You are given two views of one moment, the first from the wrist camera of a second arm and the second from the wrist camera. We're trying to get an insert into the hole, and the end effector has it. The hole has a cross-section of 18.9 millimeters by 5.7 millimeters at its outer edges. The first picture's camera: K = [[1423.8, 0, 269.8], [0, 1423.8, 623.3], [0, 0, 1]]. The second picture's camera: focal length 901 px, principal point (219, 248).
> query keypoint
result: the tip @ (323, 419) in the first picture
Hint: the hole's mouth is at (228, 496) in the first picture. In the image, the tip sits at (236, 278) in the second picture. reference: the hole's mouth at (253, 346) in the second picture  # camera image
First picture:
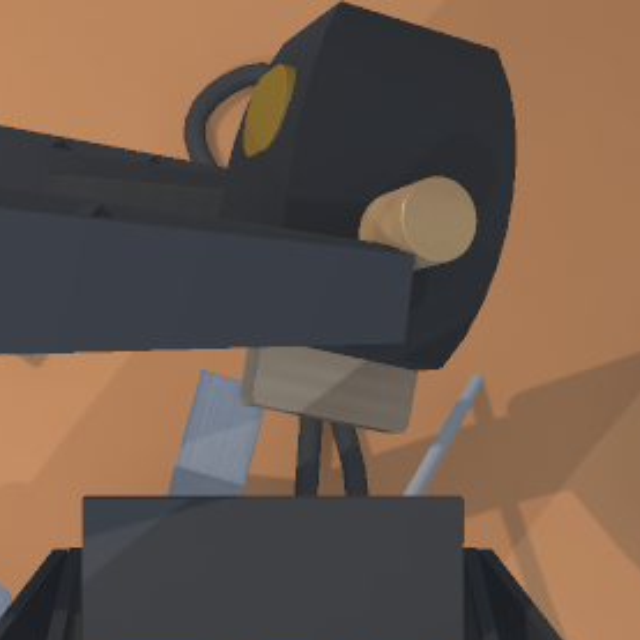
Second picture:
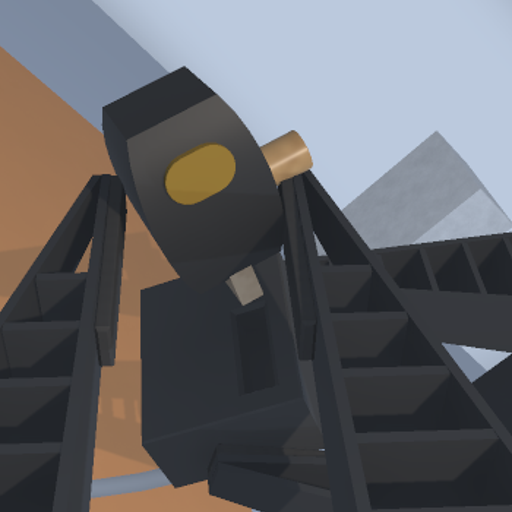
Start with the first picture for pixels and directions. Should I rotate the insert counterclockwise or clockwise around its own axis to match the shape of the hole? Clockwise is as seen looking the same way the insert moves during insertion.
clockwise
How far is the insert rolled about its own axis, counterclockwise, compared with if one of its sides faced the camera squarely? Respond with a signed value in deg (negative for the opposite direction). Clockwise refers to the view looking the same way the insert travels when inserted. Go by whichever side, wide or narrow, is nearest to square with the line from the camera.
21
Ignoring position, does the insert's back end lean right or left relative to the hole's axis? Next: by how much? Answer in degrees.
right, 10 degrees
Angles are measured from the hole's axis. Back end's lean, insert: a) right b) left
a
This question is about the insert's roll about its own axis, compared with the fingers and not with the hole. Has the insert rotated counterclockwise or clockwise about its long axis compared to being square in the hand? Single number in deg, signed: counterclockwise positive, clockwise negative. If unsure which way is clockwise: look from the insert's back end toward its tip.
19
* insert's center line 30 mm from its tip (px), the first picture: (373, 127)
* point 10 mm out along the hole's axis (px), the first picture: (228, 400)
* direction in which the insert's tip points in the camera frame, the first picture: [-0.17, 0.98, 0.07]
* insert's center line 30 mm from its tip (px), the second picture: (176, 143)
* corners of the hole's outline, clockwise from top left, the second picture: (234, 312), (262, 303), (274, 382), (243, 391)
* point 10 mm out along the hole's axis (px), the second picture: (235, 312)
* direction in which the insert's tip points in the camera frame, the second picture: [0.35, 0.77, 0.53]
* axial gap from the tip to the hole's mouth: 8.0 mm
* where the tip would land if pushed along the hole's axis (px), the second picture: (250, 305)
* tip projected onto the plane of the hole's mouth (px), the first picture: (323, 496)
